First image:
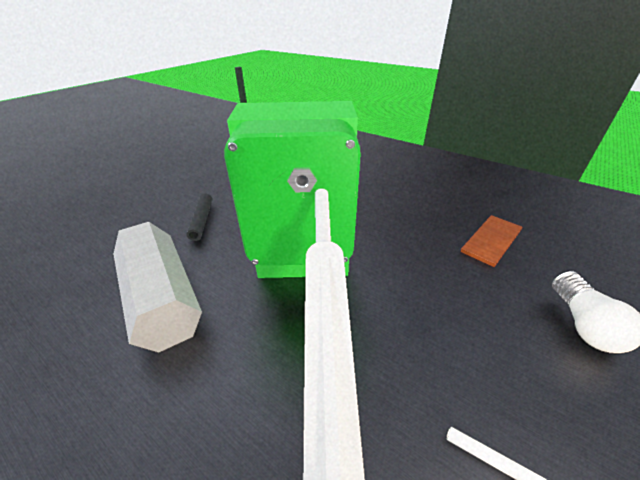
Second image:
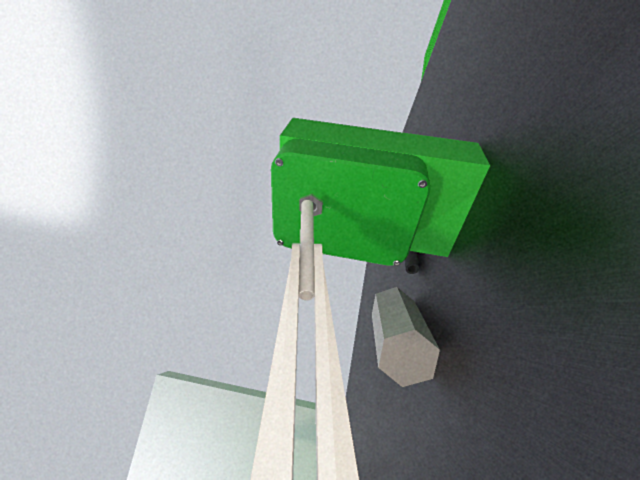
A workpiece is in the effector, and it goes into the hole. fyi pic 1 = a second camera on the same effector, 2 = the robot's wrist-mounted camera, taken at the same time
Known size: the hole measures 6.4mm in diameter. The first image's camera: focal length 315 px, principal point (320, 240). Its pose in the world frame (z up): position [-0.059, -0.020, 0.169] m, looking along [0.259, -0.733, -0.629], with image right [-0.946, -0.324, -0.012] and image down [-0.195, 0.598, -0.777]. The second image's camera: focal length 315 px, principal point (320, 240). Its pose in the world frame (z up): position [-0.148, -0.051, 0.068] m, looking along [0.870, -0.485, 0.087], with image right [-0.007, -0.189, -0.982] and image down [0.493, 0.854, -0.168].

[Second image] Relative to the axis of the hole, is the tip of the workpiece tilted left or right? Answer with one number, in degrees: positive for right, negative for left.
-11

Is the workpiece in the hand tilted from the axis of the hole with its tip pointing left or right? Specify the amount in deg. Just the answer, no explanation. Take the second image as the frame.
11° left

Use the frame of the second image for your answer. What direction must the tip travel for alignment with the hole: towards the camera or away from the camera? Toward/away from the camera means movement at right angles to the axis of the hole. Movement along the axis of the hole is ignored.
away

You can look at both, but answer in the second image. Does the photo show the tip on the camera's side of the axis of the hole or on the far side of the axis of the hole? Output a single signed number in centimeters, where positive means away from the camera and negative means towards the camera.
-0.93

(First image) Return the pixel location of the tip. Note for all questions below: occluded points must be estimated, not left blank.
(321, 193)

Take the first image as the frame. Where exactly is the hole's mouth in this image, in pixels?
(302, 181)

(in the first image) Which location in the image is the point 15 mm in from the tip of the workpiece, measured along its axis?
(322, 216)

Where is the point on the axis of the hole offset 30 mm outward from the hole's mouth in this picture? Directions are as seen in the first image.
(300, 214)

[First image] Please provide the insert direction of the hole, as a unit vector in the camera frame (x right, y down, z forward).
[-0.03, -0.63, 0.78]

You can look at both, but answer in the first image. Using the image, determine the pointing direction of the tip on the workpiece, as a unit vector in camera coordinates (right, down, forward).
[-0.02, -0.77, 0.64]

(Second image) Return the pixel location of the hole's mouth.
(310, 206)

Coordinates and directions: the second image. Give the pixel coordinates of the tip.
(307, 204)

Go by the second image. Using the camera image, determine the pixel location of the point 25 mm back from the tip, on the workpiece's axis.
(307, 236)

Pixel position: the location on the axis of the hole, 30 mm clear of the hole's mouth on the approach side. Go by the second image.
(298, 240)

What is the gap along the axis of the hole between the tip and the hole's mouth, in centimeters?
1.25

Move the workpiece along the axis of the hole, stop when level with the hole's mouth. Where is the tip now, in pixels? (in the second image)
(312, 192)

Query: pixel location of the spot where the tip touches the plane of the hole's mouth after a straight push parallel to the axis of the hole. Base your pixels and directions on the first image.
(320, 181)

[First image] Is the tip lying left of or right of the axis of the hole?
right

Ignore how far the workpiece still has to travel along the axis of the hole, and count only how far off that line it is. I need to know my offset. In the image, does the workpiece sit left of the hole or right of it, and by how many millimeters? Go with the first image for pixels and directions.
Right of it, 9.5 mm
